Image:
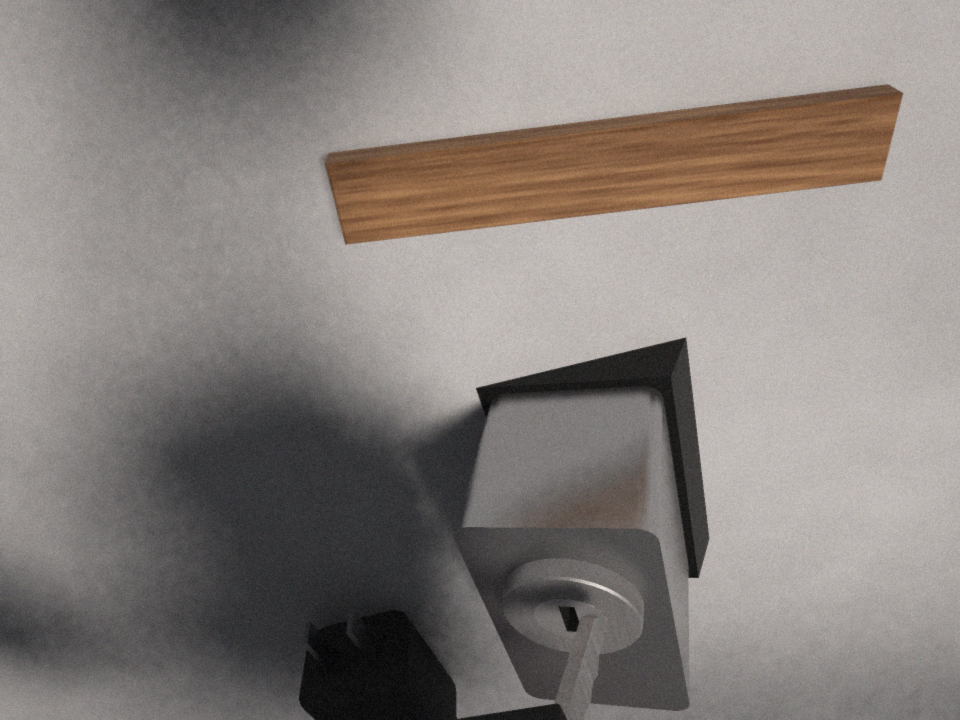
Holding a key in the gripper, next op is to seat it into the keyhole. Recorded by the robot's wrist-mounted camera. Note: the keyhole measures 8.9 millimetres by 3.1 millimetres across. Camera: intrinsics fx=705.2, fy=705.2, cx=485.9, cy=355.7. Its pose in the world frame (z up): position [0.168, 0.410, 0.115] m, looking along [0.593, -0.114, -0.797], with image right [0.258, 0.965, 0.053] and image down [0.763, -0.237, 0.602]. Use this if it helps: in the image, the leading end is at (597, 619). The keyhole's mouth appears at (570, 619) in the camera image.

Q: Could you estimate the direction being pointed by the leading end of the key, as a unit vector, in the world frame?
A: [0.14, 0.38, -0.91]

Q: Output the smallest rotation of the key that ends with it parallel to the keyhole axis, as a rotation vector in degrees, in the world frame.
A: [-7, 8, 2]

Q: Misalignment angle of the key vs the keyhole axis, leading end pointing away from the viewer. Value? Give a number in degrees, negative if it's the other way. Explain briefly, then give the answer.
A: Leading end at (597, 619)
10 mm back along its center line: (582, 669)
If it were straight, that would be at (591, 675)
The difference has a component of 2.9 px toward the viewer
At about 2.87 px/mm, that's 2.9 / 2.87 = 1.0 mm
Its rear end leans asin(1.0 / 10) = 6° that way, so its leading end points away from the viewer
Final answer: 6

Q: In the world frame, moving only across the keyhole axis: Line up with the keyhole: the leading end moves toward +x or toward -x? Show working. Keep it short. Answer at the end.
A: Move to the right ≈ -4.8 mm, along [0.23, 0.94, 0.26]
Move away from the viewer ≈ 10.9 mm, along [0.97, -0.22, -0.06]
x: -4.8 × 0.23 + 10.9 × 0.97 = 9.5 mm
Final answer: +x

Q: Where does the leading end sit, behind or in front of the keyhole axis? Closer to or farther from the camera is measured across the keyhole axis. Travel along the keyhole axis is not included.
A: in front

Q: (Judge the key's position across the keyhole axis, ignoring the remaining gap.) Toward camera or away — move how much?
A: 10.9 mm away from the camera.
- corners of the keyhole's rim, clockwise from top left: (557, 605), (574, 606), (582, 632), (566, 631)
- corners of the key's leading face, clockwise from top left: (589, 613), (602, 615), (605, 624), (592, 623)
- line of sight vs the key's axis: 55°
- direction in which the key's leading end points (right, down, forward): [0.36, -0.54, 0.76]
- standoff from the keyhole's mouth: 5.2 mm
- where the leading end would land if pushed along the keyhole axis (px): (599, 592)
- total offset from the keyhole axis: 11.9 mm
